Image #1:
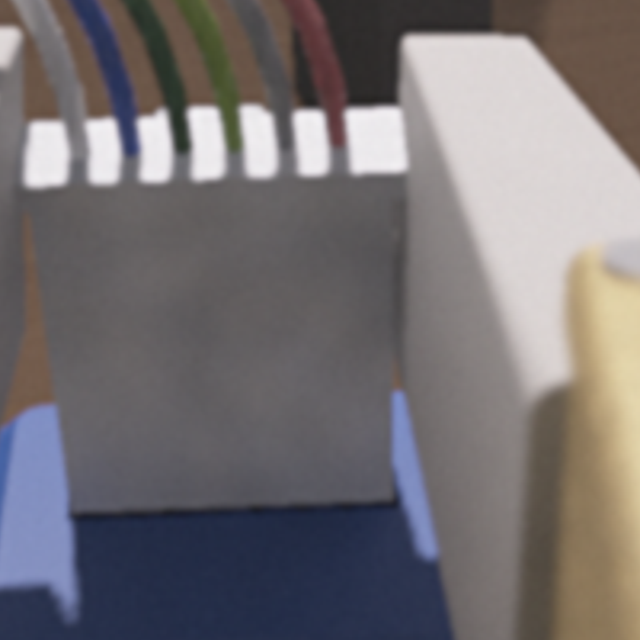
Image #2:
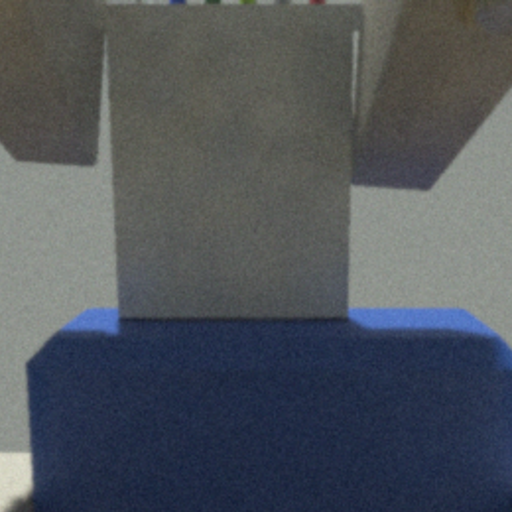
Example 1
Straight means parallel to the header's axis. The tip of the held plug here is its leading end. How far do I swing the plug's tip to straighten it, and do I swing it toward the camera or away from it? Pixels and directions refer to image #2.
5°, toward the camera
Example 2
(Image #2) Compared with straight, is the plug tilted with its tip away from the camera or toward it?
It's tilted with its tip away from the camera.
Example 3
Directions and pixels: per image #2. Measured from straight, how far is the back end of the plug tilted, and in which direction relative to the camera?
5°, toward the camera
